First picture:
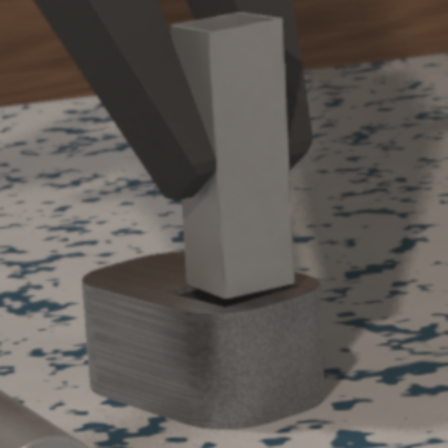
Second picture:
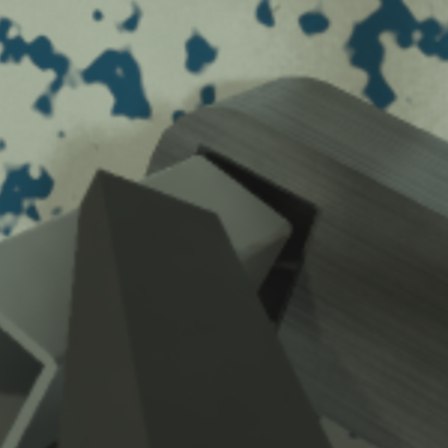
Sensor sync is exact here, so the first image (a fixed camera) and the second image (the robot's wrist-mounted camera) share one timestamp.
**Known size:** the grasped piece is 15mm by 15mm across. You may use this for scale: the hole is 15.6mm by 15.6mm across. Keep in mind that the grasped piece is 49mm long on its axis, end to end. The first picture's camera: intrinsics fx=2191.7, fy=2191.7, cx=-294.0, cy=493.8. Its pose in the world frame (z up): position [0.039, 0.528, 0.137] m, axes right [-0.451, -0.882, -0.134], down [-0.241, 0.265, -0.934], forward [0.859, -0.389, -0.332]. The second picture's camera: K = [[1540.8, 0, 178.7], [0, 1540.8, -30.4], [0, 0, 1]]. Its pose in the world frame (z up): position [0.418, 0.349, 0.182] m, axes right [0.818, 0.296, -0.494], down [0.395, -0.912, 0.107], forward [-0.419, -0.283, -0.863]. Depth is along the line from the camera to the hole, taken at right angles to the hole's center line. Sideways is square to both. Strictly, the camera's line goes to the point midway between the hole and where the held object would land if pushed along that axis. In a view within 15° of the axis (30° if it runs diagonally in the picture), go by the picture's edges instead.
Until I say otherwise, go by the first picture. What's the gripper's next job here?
Turn the grasped piece 9° counterclockwise, as seen from its rear end. Shift the grasped piece 1.6 mm left and 1.2 mm to the far side. Then guide it straight in.

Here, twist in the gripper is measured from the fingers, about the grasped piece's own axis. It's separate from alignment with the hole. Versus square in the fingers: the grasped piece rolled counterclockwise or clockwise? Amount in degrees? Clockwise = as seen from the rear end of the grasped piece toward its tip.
0°
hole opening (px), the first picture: (231, 289)
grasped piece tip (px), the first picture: (240, 282)
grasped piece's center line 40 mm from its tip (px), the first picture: (228, 70)
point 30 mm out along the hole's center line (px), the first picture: (222, 131)
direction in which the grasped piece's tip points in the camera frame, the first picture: [0.13, 0.93, 0.33]
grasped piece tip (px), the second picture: (217, 237)
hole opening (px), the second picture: (237, 238)
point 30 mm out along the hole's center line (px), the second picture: (103, 313)
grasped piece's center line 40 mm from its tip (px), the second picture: (23, 343)
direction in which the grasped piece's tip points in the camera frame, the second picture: [0.49, -0.11, 0.86]
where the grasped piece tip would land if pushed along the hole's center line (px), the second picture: (223, 234)
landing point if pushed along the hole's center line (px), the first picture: (240, 290)
